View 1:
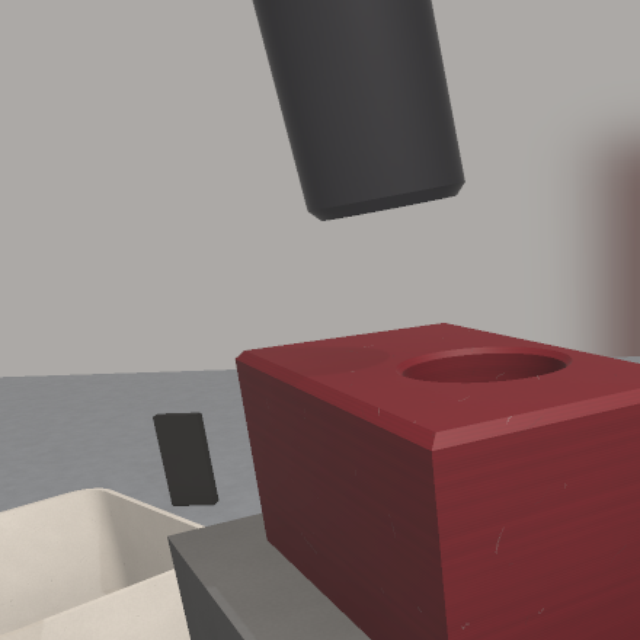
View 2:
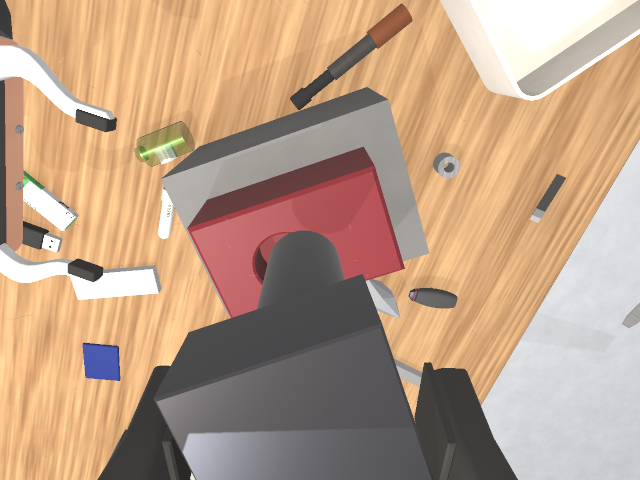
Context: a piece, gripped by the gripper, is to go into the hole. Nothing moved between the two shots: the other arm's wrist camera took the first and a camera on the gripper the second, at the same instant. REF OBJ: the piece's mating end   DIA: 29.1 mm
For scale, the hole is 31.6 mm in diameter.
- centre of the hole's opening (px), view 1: (484,363)
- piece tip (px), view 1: (389,208)
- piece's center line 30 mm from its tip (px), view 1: (347,20)
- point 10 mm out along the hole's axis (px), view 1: (480,309)
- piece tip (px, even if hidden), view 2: (304,263)
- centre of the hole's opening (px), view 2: (287,264)
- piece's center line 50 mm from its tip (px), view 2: (304,315)
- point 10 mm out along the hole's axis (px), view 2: (286,274)
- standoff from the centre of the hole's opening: 28 mm
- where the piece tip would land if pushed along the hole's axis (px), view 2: (304,237)
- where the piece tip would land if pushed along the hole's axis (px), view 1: (404,361)
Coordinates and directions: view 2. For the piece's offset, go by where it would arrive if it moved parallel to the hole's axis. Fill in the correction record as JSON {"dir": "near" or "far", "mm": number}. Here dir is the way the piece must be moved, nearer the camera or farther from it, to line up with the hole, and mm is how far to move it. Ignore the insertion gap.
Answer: {"dir": "far", "mm": 15}
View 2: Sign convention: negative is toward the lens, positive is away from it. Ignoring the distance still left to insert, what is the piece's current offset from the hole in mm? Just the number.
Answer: -15
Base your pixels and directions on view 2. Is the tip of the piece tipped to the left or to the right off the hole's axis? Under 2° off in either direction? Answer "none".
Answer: none
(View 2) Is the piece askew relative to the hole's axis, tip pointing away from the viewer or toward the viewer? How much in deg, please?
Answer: away, 8°
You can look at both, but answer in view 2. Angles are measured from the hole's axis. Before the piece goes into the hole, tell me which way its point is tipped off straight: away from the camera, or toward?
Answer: Away
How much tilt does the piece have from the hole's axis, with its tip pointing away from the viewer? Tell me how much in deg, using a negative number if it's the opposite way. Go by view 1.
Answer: 0
